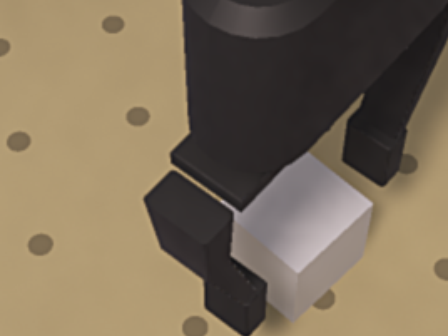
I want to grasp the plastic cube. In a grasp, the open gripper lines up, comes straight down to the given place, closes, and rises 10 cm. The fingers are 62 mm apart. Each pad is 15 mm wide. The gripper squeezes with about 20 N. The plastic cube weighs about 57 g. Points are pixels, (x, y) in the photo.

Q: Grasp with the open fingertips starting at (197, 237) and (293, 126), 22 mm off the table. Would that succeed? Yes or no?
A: No
